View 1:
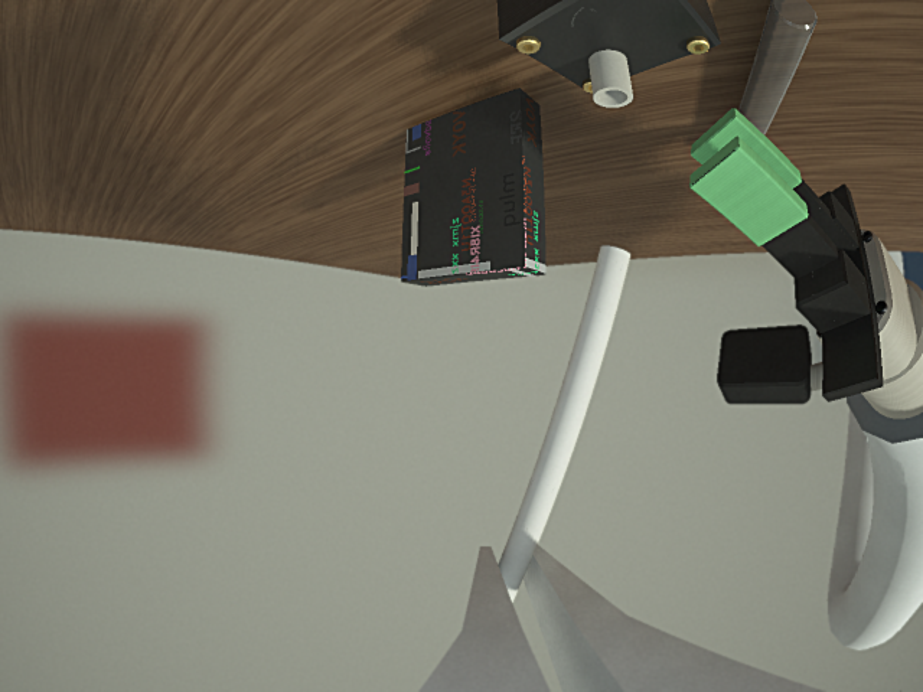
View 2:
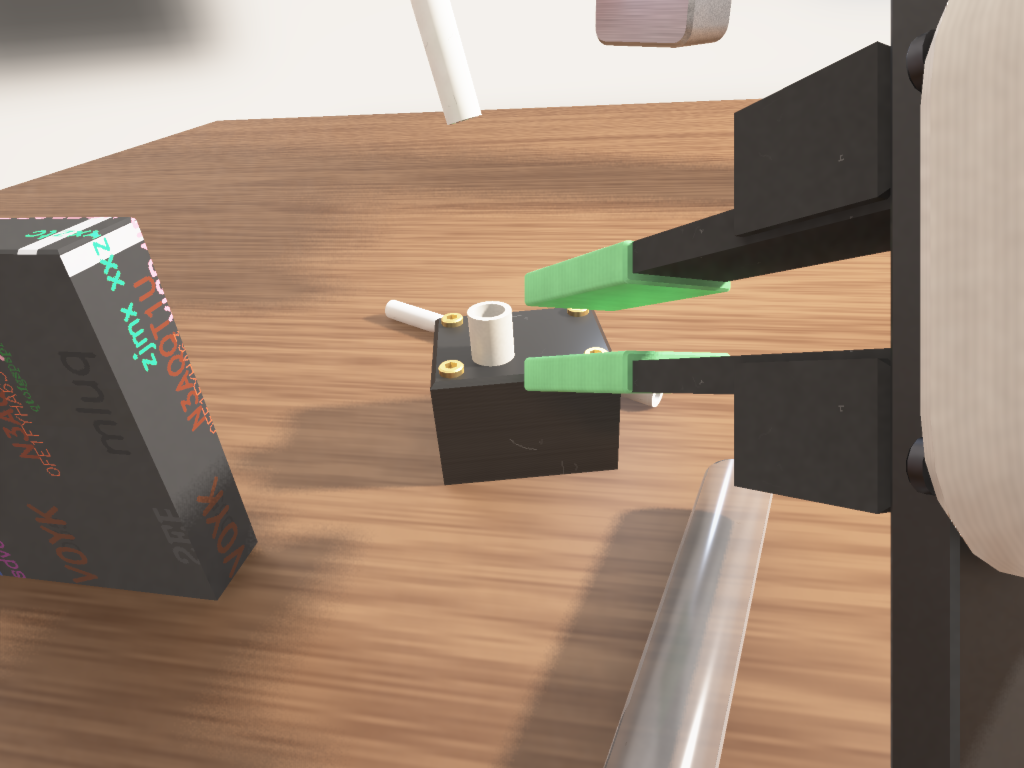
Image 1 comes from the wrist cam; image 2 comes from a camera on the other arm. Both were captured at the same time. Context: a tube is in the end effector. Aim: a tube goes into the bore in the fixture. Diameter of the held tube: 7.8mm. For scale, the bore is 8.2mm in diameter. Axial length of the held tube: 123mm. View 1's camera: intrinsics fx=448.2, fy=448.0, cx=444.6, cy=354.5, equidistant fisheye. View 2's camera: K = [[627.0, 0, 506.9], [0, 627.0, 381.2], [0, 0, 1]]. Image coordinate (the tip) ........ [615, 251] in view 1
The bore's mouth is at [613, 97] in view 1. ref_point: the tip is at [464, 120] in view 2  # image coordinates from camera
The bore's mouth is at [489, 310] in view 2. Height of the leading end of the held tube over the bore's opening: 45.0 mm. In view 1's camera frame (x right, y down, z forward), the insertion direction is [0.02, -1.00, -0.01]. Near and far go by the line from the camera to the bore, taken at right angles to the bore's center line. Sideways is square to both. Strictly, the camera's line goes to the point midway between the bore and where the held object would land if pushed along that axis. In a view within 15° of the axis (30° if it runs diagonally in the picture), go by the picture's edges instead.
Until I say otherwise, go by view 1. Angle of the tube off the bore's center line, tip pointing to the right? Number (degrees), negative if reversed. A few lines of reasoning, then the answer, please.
Tip at [615, 251]
50 mm back along its center line: [558, 444]
If it were straight, that would be at [611, 453]
The difference has a component of 53.1 px to the left
At about 3.96 px/mm, that's 53.1 / 3.96 = 13.4 mm
Its tail end leans asin(13.4 / 50) = 16° that way, so its tip points to the right
Answer: +16
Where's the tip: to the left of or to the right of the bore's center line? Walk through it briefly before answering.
Tip at [615, 251], bore at [613, 97]
Gap along the axis ≈ 45.0 mm
Pushed straight in, it lands at [602, 96]
Its miss has a component of 10.4 px to the left
Scale that way ≈ 3.56 px/mm
Offset = 10.4 / 3.56 = 2.9 mm
Answer: Left
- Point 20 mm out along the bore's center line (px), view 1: [620, 161]
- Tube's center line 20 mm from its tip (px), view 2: [435, 20]
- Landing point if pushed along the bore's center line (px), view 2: [481, 306]
